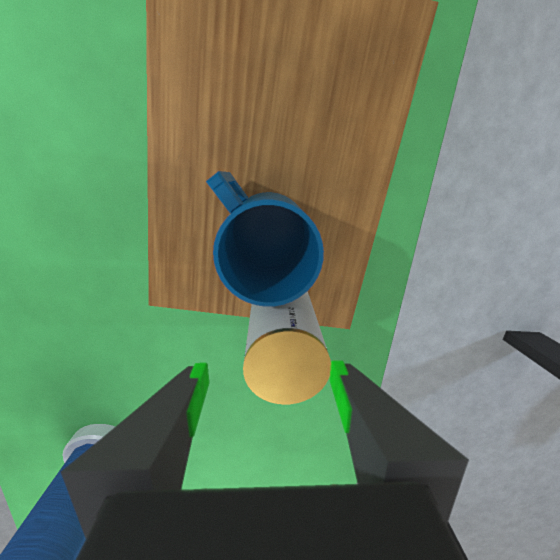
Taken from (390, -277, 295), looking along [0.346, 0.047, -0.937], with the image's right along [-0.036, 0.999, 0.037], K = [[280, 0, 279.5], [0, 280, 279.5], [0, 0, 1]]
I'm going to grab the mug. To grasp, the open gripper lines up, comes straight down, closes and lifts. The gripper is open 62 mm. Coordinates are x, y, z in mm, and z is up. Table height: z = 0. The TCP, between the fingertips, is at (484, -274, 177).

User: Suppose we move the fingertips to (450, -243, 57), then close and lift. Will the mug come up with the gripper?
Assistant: Yes

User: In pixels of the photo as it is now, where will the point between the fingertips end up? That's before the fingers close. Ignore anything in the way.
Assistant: (305, 250)
